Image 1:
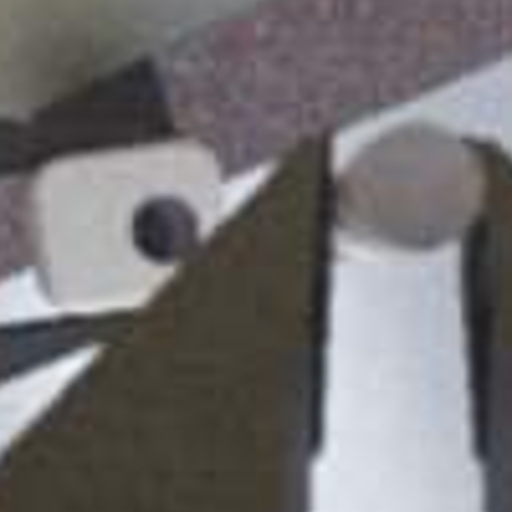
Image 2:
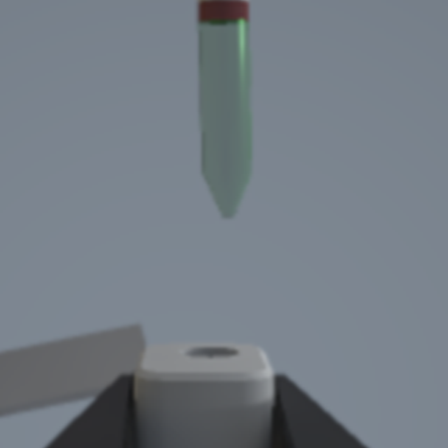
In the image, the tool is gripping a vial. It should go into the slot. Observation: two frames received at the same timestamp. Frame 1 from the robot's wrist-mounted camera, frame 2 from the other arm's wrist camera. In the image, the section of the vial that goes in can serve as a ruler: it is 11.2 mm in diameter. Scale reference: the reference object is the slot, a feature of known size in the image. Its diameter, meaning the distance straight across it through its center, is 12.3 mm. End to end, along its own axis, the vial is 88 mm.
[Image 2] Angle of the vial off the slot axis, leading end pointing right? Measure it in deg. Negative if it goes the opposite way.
1
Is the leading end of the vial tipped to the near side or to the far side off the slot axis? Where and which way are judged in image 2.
Far side
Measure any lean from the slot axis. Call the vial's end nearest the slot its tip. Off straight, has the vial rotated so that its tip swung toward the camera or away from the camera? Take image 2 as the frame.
Away from the camera
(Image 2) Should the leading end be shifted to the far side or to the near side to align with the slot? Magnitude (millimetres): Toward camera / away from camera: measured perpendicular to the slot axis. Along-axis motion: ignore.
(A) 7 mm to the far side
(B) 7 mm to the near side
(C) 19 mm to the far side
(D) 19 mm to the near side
D
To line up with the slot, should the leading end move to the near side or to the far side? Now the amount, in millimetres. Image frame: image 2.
19 mm to the near side
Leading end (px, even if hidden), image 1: [310, 232]
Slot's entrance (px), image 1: [165, 229]
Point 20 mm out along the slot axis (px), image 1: [180, 224]
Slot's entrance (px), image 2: [209, 351]
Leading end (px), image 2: [228, 216]
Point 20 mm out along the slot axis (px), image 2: [210, 255]
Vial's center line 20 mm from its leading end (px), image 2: [226, 127]
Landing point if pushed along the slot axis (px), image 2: [227, 336]
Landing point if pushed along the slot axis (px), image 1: [277, 238]
